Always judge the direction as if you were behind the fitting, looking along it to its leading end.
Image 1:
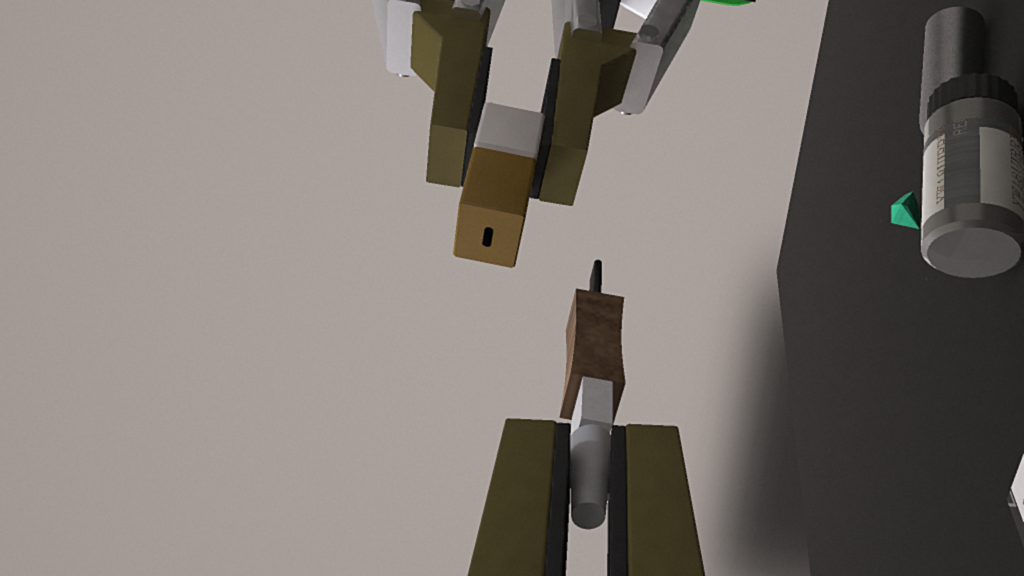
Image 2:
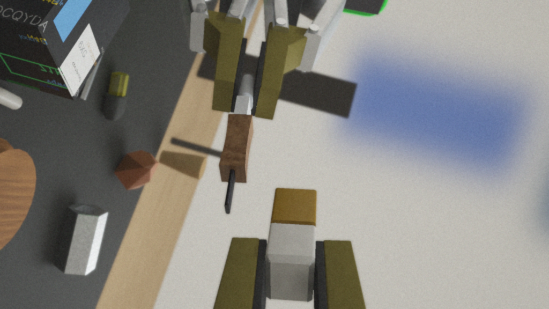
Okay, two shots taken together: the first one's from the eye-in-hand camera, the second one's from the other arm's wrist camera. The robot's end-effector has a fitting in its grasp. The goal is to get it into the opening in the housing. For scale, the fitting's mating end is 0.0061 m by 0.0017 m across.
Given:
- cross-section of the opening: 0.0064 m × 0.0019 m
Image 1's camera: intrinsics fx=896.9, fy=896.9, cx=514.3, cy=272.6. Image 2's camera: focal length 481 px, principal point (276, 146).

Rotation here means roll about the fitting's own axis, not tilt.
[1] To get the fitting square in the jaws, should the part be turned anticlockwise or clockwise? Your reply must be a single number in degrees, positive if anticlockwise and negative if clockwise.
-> +10
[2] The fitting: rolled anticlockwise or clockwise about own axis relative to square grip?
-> Clockwise
